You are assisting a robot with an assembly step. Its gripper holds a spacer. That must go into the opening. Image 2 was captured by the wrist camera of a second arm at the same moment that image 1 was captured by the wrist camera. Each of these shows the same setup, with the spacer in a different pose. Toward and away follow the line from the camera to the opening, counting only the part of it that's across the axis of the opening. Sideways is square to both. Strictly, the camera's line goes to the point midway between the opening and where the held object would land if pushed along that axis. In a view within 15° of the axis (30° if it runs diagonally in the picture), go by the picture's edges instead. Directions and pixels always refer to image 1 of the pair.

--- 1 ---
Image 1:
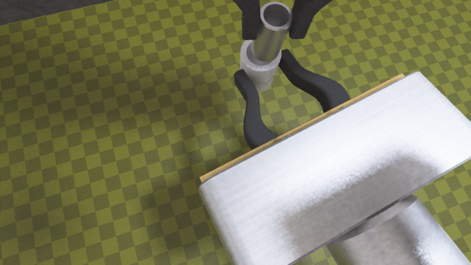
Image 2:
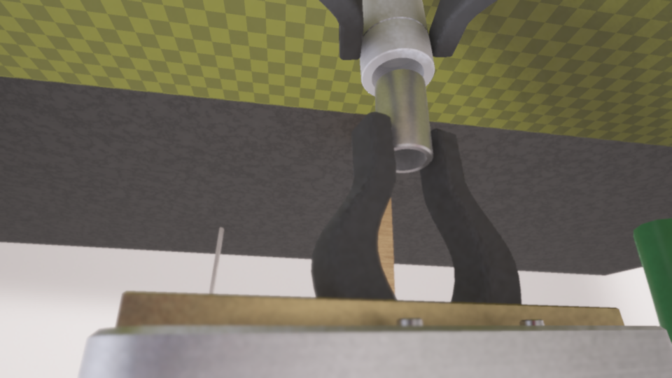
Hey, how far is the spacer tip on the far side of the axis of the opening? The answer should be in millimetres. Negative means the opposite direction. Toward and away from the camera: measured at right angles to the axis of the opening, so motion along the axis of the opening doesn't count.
-2.0

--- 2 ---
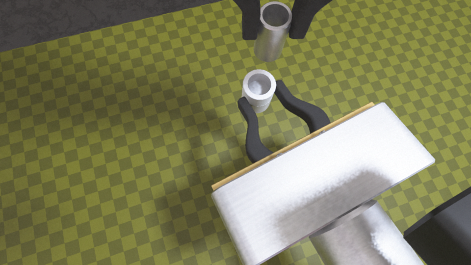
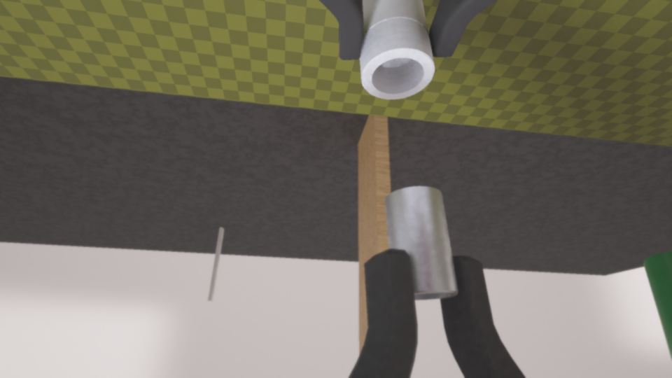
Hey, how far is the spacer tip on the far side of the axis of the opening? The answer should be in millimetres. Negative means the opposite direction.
0.0
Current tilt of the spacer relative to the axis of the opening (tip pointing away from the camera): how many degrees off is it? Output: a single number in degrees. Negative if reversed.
0

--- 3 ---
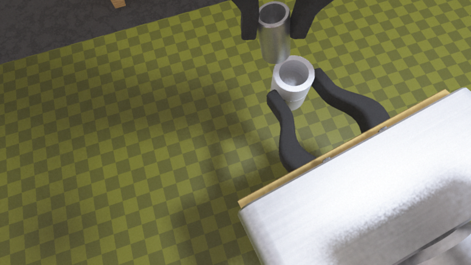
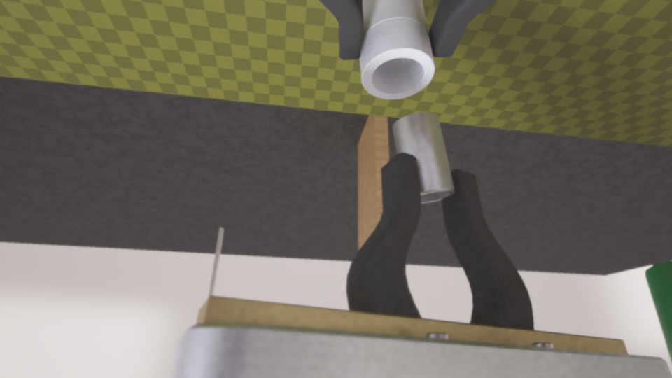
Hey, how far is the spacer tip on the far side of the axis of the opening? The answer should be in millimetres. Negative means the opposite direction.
4.2
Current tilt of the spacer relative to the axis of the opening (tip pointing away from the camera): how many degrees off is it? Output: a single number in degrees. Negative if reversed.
-3

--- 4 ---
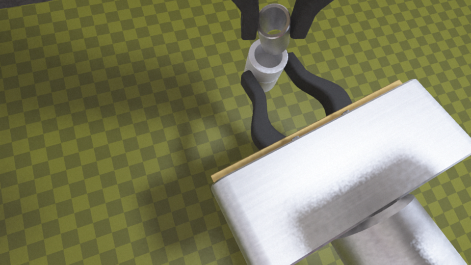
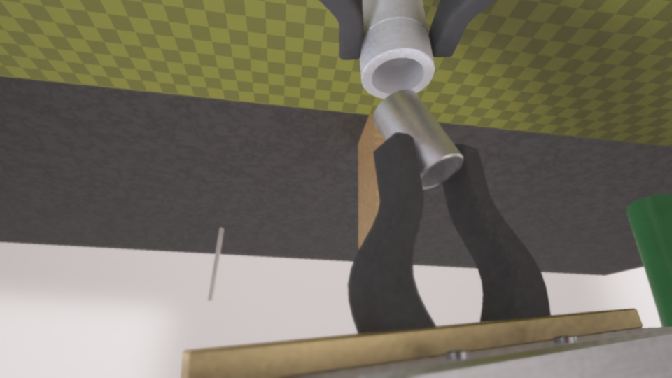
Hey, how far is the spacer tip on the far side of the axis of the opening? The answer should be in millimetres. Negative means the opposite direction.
1.9
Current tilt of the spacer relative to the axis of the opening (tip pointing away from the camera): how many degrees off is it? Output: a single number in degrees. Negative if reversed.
20

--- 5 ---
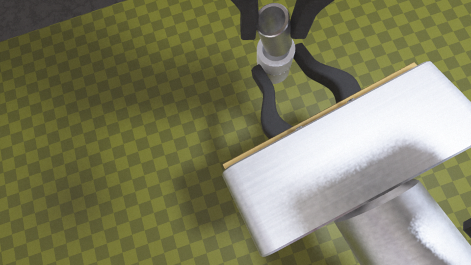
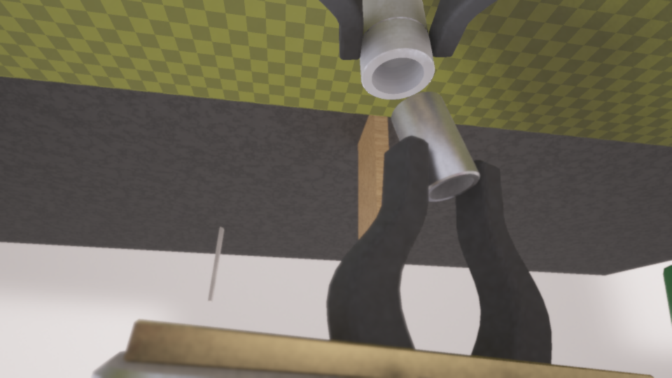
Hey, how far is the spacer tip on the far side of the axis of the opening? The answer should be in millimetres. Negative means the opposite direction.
-6.6
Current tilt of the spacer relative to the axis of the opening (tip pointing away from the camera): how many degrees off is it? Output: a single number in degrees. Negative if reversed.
9

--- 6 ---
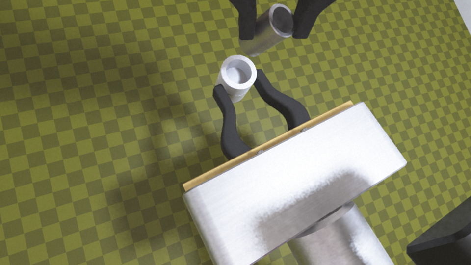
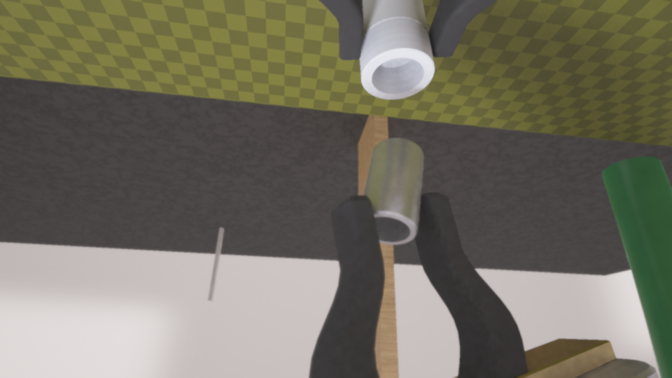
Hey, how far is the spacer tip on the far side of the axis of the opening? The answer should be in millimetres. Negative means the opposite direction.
4.2
